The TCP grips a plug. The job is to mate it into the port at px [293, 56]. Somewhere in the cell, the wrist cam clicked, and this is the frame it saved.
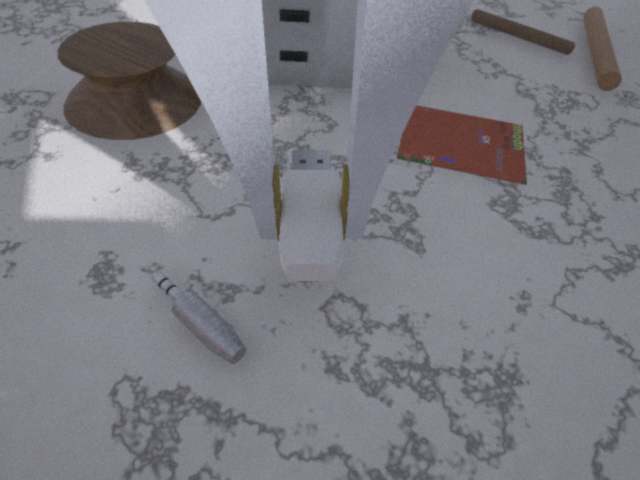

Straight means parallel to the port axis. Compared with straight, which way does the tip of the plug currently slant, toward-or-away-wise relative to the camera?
Toward the camera
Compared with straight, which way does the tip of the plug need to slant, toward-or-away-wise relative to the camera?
Away from the camera
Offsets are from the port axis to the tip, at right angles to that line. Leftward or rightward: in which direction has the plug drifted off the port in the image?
Rightward
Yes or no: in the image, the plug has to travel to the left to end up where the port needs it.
Yes
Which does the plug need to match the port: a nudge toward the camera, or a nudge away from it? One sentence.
It needs a nudge away from the camera.
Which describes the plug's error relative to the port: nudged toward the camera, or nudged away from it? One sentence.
It's nudged toward the camera.
